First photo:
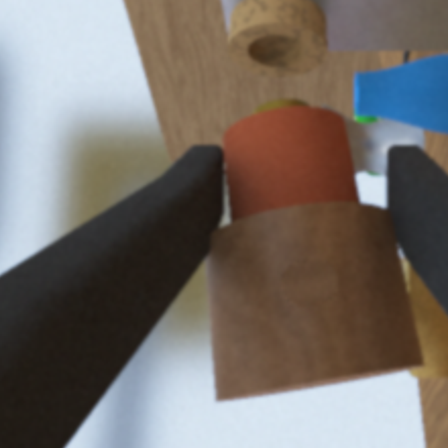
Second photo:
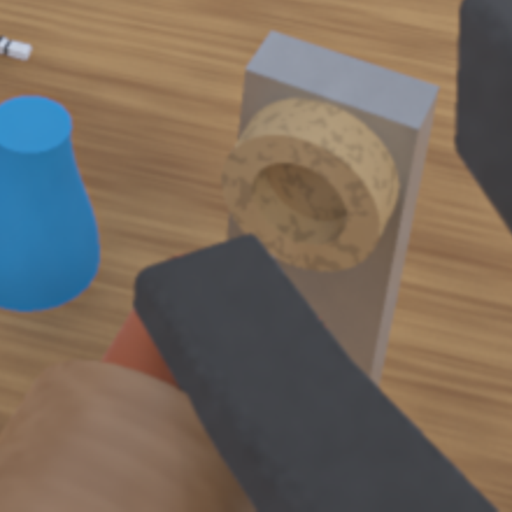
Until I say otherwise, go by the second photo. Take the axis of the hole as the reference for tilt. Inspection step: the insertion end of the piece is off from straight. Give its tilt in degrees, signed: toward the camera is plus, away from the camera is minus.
9°

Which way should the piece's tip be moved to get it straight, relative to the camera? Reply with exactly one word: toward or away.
away

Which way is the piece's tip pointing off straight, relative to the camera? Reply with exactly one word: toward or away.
toward

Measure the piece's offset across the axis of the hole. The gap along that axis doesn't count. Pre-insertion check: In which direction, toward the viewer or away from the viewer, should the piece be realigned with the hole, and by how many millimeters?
Toward the viewer, 1.0 mm

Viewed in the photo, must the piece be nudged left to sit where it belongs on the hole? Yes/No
Yes
